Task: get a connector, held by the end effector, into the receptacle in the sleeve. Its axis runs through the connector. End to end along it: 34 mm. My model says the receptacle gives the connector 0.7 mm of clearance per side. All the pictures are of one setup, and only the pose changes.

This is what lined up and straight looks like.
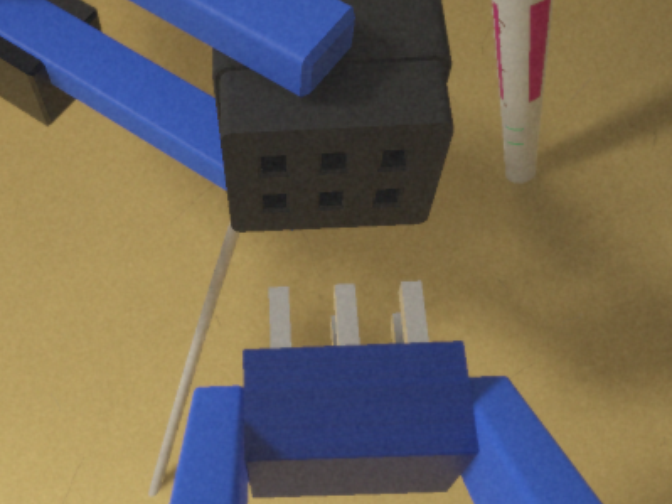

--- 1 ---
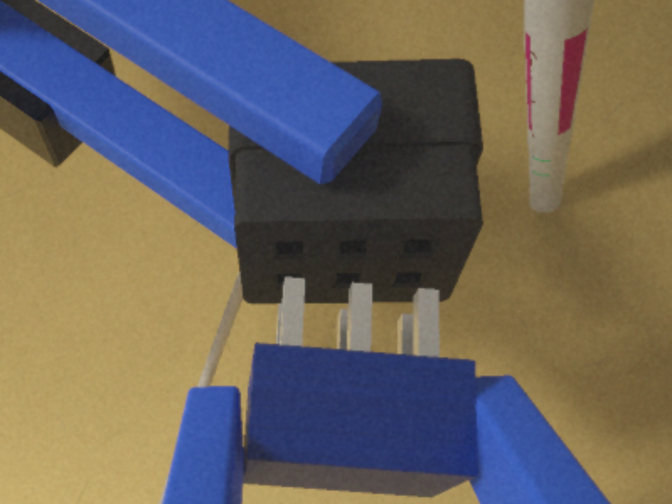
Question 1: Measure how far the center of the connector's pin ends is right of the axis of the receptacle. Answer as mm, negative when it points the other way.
0.3
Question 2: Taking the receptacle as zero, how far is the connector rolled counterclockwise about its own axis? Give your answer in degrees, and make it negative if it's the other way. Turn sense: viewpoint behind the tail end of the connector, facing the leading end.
-6
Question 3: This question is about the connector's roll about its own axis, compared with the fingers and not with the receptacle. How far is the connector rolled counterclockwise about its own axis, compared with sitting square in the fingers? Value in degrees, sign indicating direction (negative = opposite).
-5
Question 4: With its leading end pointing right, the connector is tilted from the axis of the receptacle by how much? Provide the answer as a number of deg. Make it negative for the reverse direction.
4
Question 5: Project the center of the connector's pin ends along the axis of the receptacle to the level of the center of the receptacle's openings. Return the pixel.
[352, 259]
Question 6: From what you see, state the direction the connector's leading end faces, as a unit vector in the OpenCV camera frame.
[0.07, -0.96, 0.28]

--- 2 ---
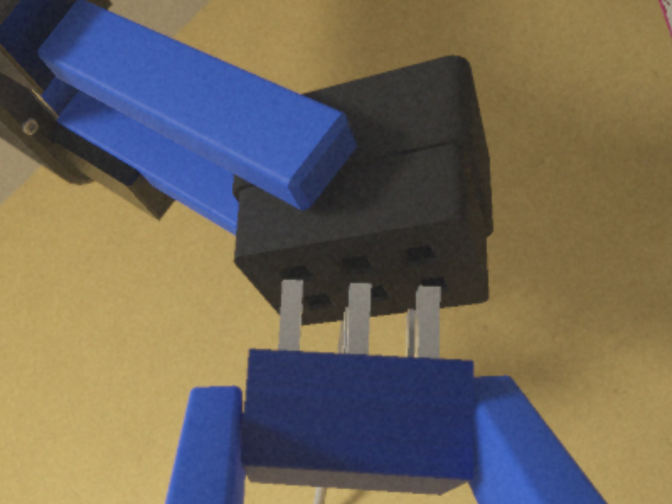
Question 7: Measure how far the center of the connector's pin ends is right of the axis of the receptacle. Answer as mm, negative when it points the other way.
-1.3
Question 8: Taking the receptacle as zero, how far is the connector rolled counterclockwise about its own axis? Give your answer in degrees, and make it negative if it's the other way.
-21
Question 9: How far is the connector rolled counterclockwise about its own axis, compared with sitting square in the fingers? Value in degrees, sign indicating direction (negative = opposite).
1
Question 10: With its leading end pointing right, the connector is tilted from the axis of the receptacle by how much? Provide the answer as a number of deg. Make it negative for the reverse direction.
1
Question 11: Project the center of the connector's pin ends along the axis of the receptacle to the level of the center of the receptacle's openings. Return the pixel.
[357, 265]
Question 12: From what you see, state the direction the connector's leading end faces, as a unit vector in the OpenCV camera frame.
[0.07, -0.97, 0.23]

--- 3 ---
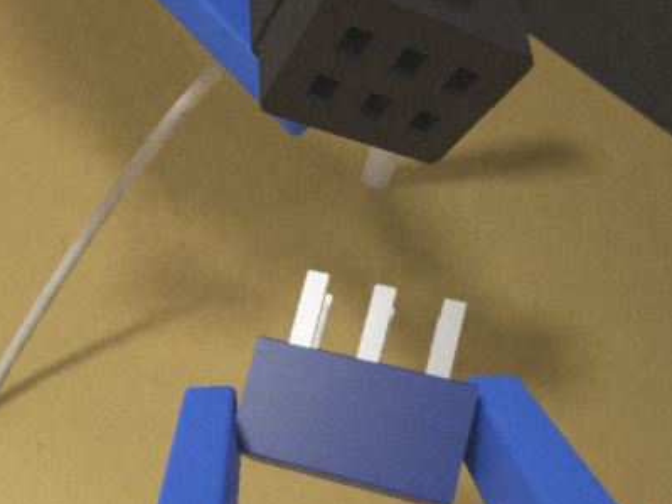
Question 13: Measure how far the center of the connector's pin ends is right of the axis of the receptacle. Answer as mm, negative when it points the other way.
-5.7
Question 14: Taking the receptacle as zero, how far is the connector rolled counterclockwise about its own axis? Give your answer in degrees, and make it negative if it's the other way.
32
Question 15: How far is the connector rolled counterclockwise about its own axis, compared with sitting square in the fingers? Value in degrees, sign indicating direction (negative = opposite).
7
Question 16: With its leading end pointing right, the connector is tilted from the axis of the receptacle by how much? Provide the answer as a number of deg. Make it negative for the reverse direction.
19
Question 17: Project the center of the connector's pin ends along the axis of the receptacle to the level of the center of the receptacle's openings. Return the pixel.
[366, 118]
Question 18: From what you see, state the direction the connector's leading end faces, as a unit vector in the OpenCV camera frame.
[0.26, -0.96, 0.13]

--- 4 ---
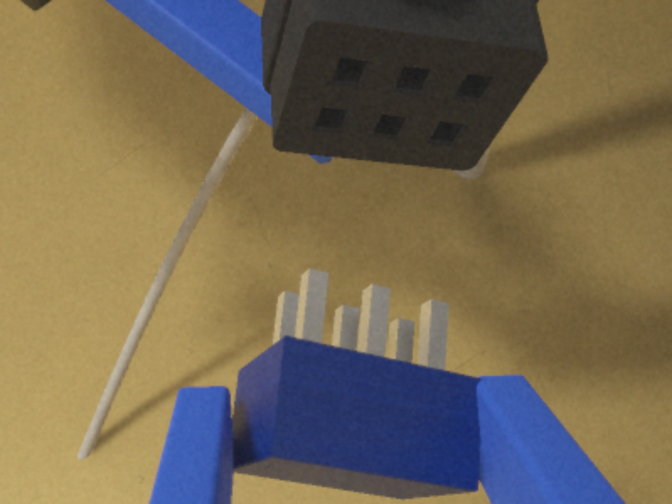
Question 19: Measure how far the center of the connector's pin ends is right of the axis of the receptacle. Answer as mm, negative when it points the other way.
-11.0
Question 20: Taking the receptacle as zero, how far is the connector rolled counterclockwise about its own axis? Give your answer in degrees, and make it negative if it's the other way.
-8
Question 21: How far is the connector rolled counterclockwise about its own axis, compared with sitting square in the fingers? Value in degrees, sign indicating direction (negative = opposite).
-21
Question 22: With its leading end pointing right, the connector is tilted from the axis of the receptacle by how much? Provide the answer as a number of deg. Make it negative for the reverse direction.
10
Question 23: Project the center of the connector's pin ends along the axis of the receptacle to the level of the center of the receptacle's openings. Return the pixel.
[348, 150]
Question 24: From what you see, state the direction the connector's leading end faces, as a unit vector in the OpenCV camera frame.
[0.12, -0.96, 0.24]

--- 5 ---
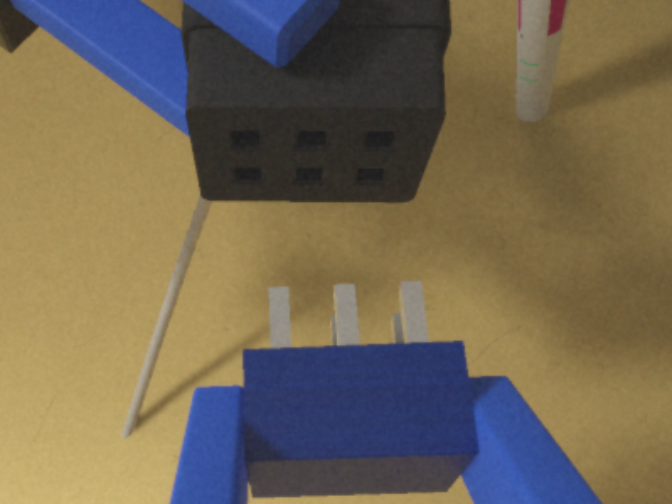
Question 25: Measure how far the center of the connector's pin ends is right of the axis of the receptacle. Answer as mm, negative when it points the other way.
5.9
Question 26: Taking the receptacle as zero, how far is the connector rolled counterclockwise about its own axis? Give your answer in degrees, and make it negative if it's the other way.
1
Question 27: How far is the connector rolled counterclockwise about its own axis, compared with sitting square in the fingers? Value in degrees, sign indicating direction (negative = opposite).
0
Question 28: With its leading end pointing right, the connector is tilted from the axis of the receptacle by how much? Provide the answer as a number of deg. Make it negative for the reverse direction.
-3
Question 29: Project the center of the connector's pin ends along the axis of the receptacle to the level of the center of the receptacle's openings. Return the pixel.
[341, 185]
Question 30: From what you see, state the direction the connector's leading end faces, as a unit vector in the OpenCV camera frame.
[-0.02, -0.93, 0.38]

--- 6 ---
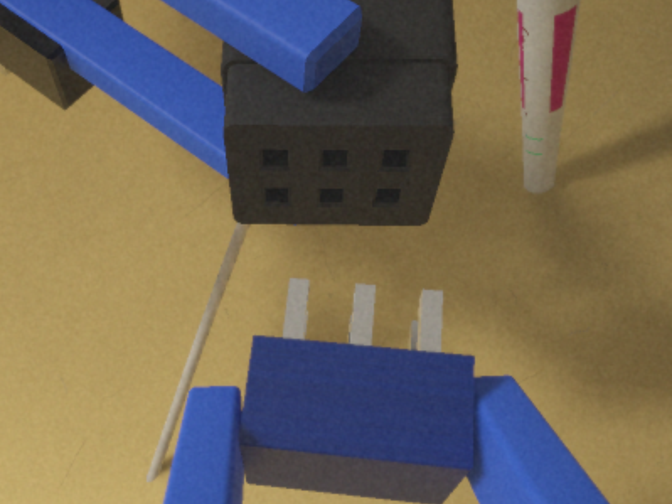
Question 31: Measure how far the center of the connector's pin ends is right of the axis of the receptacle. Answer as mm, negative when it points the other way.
5.5
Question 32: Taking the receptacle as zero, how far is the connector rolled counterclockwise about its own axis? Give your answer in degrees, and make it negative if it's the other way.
0
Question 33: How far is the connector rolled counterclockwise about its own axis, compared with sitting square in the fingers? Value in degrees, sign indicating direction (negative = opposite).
0
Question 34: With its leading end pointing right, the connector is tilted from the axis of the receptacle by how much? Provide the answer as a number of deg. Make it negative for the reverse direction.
5
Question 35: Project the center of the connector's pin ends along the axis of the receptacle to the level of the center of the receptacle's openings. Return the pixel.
[360, 176]
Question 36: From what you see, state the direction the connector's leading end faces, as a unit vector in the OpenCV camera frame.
[0.13, -0.92, 0.37]

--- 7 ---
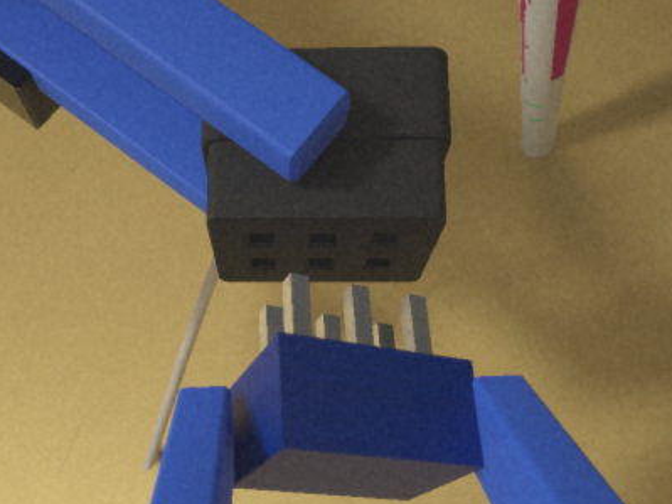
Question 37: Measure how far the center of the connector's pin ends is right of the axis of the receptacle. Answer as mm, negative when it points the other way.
3.7
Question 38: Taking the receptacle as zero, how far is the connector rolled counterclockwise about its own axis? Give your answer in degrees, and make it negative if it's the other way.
-23
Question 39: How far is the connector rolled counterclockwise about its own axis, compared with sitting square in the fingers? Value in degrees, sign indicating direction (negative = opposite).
-23
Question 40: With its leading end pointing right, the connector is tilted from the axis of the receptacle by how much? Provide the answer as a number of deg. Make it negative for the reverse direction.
-3
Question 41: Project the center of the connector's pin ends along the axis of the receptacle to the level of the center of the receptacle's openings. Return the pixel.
[340, 243]
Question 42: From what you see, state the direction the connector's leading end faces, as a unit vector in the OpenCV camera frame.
[-0.02, -0.93, 0.38]
